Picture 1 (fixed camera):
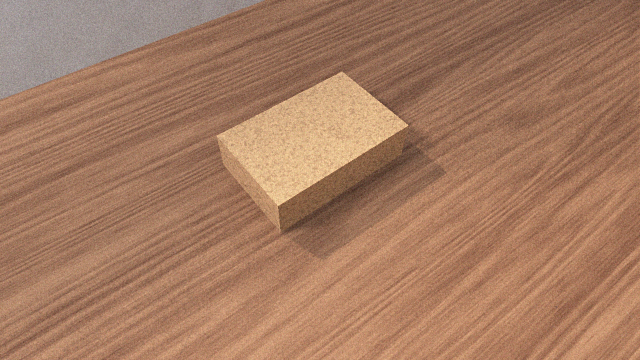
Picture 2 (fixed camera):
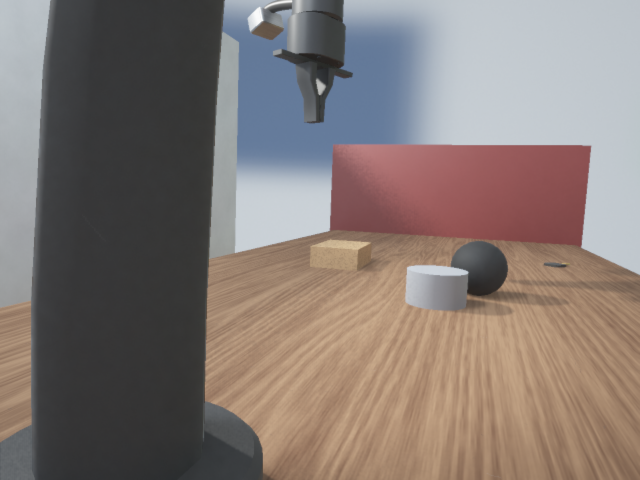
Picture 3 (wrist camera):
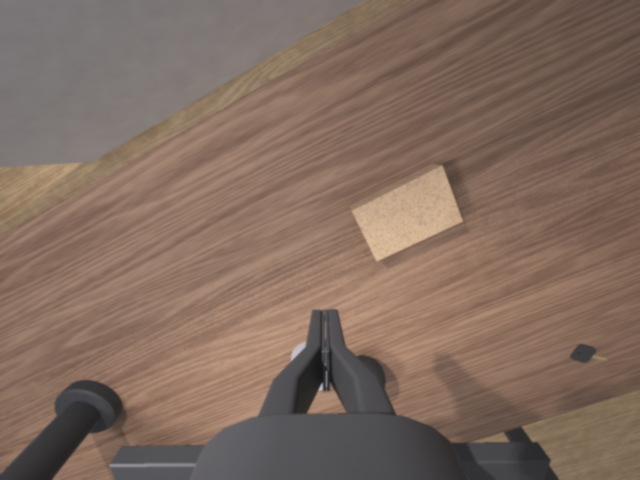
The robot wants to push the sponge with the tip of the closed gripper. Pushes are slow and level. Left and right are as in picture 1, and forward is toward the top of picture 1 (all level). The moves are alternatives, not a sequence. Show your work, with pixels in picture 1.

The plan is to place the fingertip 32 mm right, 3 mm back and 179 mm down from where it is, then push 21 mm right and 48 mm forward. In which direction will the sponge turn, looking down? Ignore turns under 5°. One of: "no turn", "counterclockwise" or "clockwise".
Center of mass: (313, 145)
Path: (223, 196) to (264, 138)
Looking along the push, its line passes 33 mm left of the center of mass.
Pushing on the left turns it clockwise.
Answer: clockwise

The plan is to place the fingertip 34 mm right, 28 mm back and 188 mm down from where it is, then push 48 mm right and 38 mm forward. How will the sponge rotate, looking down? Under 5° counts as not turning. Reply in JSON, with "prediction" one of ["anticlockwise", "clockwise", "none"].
Center of mass: (313, 145)
Path: (223, 239) to (305, 188)
Looking along the push, its line passes 20 mm right of the center of mass.
Pushing on the right turns it counterclockwise.
Answer: {"prediction": "anticlockwise"}
